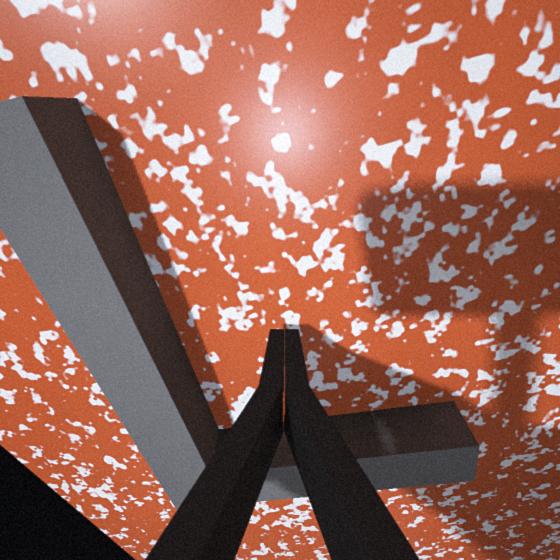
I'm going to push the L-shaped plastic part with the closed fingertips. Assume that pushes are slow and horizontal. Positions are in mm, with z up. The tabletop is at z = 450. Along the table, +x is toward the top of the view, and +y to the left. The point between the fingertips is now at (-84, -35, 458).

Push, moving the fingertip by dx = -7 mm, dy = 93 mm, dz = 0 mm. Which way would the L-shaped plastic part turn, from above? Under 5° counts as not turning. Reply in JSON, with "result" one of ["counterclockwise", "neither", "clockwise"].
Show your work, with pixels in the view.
The push goes from (284, 351) to (24, 364).
In the view, it goes mostly left.
The center of mass is at (227, 398). Projected to the push's height, it's at (228, 394).
The push's line passes above the center of mass.
Pushing left, above the center of mass, turns it counterclockwise.
Answer: {"result": "counterclockwise"}
